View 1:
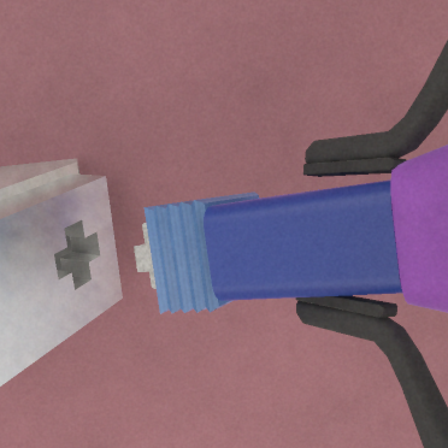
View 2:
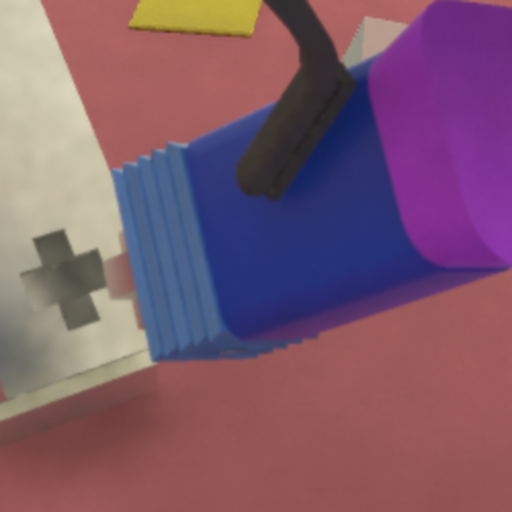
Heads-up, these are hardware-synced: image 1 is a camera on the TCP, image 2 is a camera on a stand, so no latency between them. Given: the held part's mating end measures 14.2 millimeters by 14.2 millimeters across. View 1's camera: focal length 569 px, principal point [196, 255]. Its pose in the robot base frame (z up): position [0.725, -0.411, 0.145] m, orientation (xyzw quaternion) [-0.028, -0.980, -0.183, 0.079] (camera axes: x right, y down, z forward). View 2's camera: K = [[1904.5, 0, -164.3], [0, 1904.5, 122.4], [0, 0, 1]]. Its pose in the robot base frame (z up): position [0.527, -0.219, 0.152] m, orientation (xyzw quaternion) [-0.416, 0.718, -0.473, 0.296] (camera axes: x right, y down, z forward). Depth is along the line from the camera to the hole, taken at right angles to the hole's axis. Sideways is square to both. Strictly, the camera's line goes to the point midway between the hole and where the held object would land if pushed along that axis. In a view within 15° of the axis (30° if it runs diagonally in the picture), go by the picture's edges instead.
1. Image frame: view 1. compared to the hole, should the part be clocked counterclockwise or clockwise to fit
counterclockwise
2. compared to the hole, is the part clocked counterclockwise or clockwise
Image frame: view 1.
clockwise
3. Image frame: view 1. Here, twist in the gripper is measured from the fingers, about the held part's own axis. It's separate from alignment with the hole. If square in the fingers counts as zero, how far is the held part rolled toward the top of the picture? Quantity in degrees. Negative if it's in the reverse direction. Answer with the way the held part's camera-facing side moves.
-7
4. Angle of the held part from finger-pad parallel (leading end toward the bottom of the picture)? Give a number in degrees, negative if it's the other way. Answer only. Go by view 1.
9
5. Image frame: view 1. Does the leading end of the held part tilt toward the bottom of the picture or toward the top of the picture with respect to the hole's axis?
down
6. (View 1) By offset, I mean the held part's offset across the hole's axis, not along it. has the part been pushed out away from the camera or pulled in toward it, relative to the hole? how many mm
pushed out away from the camera, 4.4 mm
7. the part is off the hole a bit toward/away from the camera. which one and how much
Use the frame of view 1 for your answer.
away, 4.4 mm
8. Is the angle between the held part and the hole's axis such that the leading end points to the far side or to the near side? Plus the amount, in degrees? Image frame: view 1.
far side, 3°
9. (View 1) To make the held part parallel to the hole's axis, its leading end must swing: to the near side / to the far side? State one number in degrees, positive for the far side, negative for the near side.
-3
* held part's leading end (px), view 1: [153, 254]
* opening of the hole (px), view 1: [78, 255]
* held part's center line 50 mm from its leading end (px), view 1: [393, 231]
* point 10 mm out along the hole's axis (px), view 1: [114, 260]
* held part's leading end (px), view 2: [141, 281]
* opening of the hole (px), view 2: [66, 279]
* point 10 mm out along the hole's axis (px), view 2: [101, 261]
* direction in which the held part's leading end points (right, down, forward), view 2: [-0.56, 0.33, 0.76]
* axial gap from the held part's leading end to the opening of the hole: 16.8 mm
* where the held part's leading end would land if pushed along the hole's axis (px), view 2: [80, 310]
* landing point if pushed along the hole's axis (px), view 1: [92, 246]
